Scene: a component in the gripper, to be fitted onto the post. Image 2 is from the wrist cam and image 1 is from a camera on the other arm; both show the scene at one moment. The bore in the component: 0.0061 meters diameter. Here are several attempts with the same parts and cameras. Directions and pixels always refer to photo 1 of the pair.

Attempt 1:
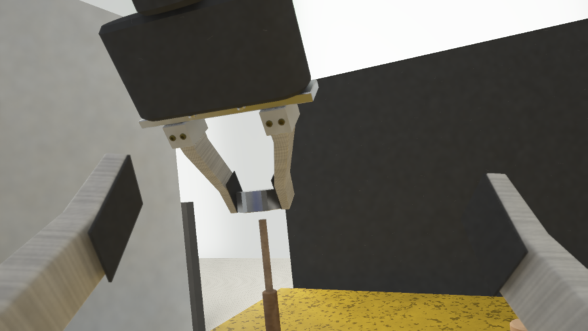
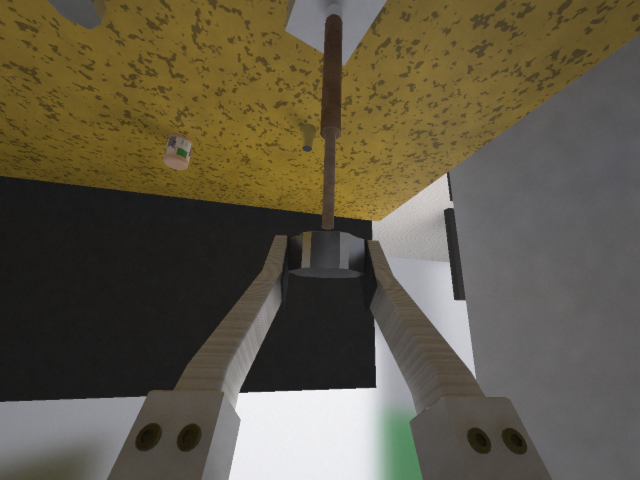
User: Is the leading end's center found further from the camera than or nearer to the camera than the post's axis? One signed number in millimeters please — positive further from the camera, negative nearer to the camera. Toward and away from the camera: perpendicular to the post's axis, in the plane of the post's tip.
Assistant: 0.0

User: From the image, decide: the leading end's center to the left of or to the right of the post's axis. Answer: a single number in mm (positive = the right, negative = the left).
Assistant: 0.0

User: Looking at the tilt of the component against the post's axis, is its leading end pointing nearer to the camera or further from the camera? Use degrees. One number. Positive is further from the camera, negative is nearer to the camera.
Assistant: 0

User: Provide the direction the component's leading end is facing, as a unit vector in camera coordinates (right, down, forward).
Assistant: [0.10, 0.99, -0.02]

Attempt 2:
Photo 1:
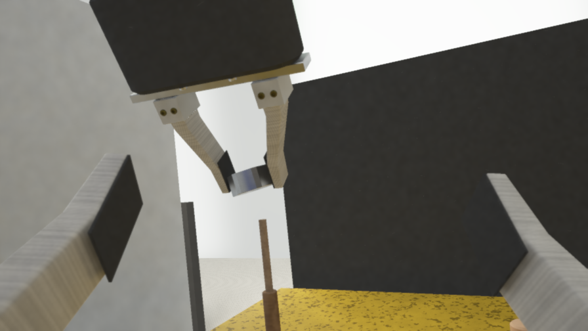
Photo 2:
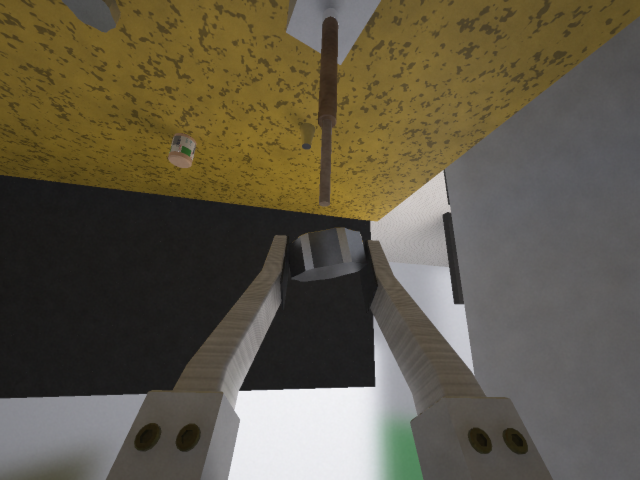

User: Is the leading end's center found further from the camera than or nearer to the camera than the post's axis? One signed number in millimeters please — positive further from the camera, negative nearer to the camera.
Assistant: -5.8

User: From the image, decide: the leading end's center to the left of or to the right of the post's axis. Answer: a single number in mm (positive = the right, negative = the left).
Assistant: -2.5

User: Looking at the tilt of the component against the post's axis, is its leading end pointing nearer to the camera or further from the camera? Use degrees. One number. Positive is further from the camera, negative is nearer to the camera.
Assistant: -3

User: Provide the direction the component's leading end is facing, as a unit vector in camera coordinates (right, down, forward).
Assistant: [0.30, 0.95, -0.06]

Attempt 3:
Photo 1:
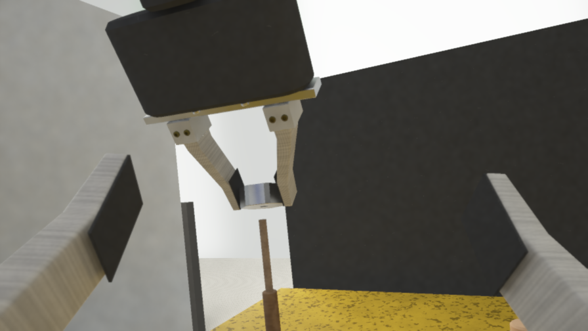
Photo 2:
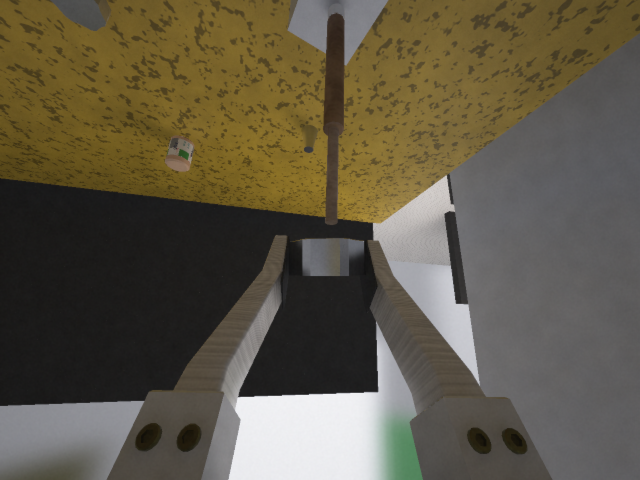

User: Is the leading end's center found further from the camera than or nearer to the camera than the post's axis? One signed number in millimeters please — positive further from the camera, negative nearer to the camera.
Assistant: 0.5

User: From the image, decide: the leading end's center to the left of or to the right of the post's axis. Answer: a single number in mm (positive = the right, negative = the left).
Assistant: 2.1

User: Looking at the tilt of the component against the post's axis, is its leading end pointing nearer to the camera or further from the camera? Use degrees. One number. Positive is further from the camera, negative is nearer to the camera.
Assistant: -10

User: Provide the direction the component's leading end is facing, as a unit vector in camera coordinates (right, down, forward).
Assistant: [0.10, 0.97, -0.20]
